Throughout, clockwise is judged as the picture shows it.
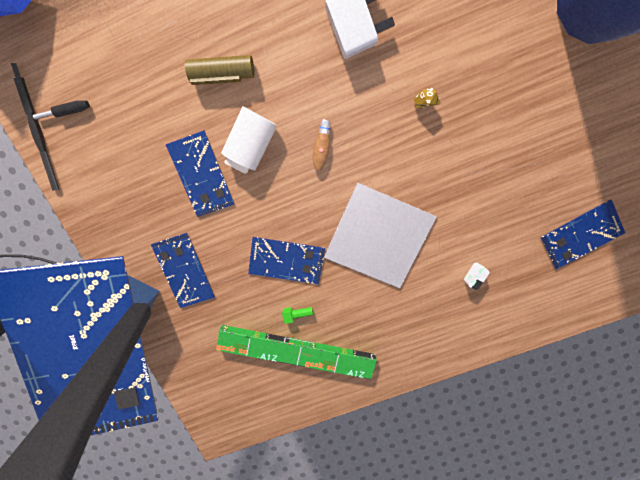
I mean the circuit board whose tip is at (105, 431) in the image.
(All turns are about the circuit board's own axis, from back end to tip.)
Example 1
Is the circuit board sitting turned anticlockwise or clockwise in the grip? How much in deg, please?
16° anticlockwise
